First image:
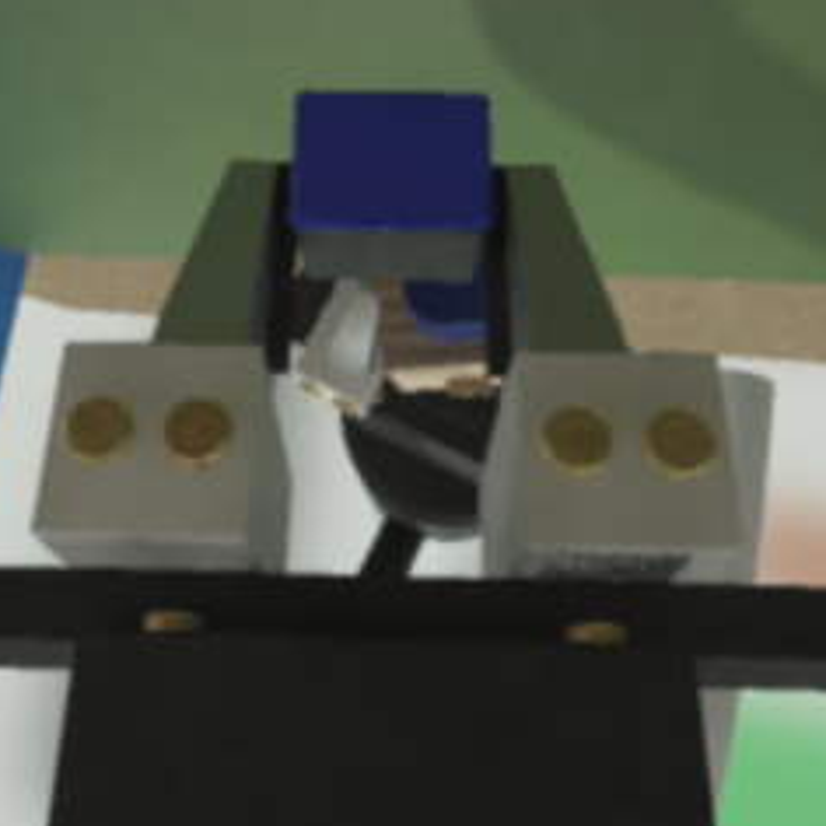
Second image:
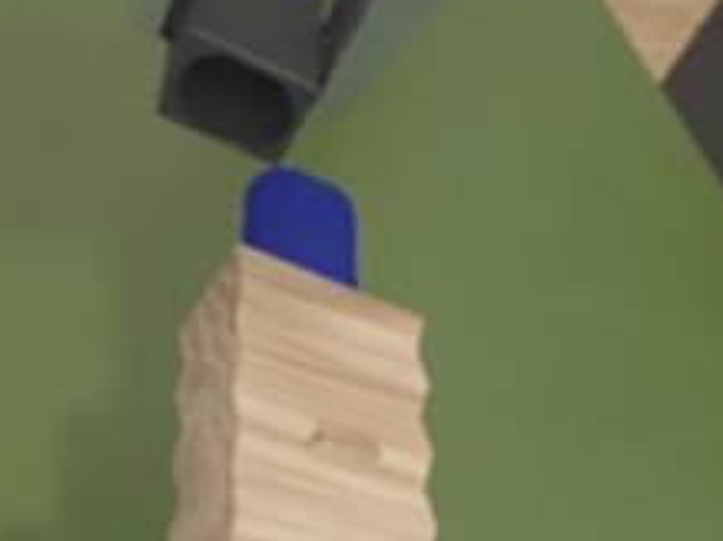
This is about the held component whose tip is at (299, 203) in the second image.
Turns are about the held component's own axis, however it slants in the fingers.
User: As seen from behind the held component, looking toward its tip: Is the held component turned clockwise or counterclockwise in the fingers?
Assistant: Clockwise
